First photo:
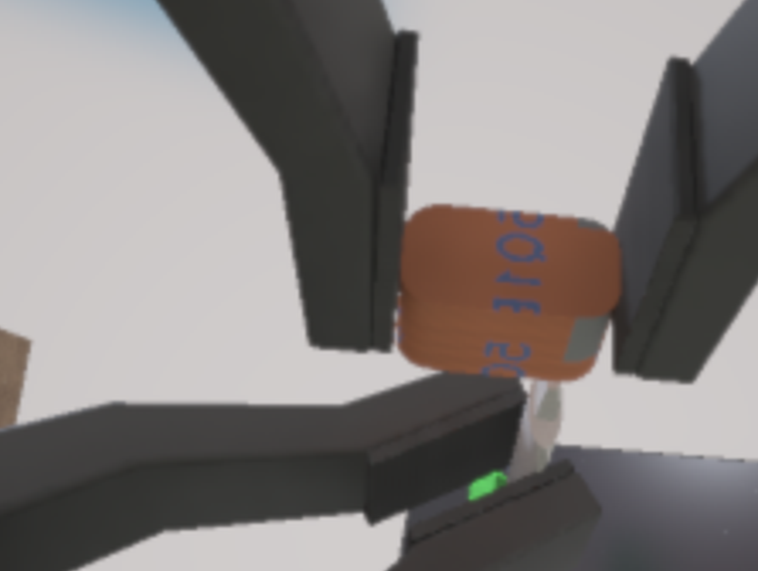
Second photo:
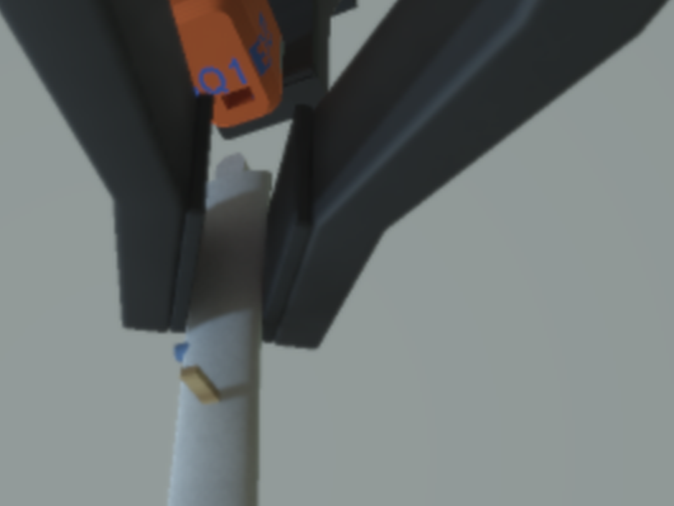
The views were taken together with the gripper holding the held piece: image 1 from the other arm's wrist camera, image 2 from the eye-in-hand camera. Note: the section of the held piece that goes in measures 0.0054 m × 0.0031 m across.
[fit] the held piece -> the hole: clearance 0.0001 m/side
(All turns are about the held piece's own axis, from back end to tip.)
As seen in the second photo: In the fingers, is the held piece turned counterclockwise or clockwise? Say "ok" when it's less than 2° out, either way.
counterclockwise

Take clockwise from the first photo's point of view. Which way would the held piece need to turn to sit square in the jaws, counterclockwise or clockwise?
counterclockwise

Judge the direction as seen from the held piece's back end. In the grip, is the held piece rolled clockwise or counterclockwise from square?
counterclockwise

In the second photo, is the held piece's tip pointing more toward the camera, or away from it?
away
